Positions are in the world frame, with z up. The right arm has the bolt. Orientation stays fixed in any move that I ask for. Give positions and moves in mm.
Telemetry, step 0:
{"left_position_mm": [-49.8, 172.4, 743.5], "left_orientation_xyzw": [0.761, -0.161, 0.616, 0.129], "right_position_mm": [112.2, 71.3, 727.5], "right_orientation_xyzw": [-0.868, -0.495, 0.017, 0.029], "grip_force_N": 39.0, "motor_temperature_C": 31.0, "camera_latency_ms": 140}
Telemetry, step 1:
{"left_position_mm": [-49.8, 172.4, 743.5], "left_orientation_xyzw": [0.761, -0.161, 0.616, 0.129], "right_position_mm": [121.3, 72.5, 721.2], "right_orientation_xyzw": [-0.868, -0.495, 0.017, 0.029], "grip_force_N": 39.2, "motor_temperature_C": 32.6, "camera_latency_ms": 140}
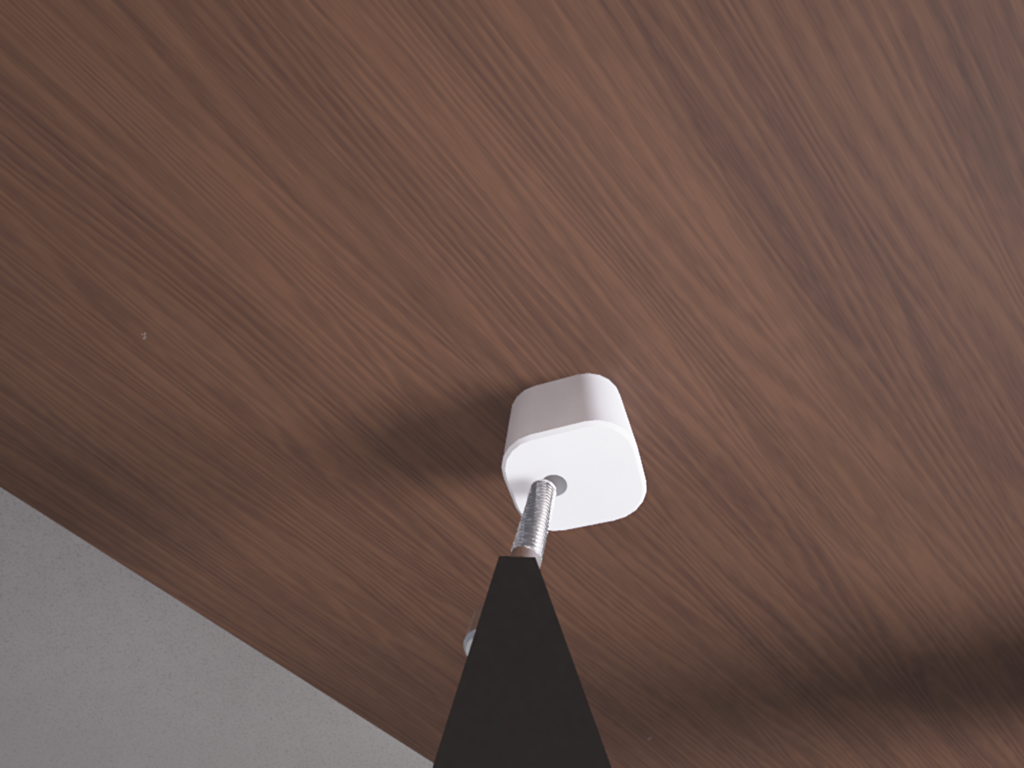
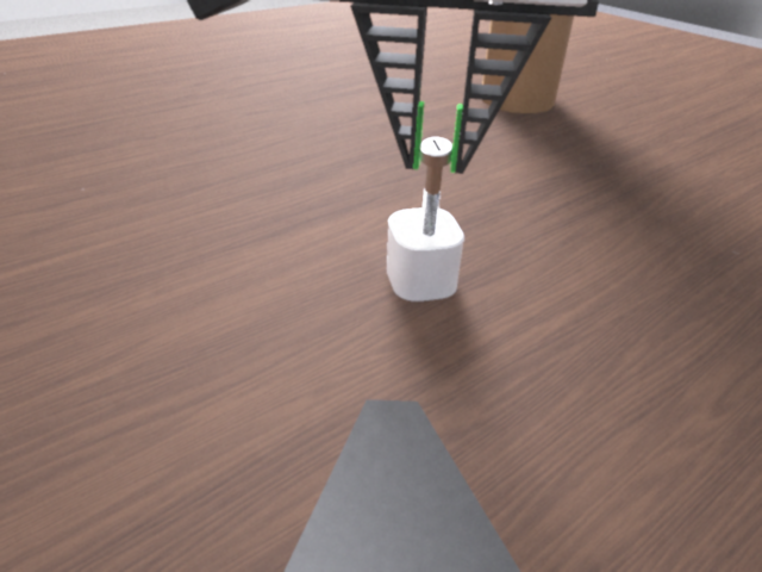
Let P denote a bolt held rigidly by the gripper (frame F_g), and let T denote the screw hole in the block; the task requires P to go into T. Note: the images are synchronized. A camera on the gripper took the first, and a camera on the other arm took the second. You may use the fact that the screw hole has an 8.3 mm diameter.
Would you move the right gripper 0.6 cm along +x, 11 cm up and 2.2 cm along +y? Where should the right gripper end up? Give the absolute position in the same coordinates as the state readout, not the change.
[127.3, 94.5, 831.2]
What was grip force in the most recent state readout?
39.2 N
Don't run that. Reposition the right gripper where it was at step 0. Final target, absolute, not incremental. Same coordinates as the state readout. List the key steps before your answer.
Now at [121.3, 72.5, 721.2]
Move by [-9.1, -1.2, 6.3]
x: 121.3 - 9.1 = 112.2
y: 72.5 - 1.2 = 71.3
z: 721.2 + 6.3 = 727.5
So: [112.2, 71.3, 727.5]
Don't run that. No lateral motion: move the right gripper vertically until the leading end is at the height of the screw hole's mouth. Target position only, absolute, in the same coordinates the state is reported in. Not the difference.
[121.3, 72.5, 718.7]
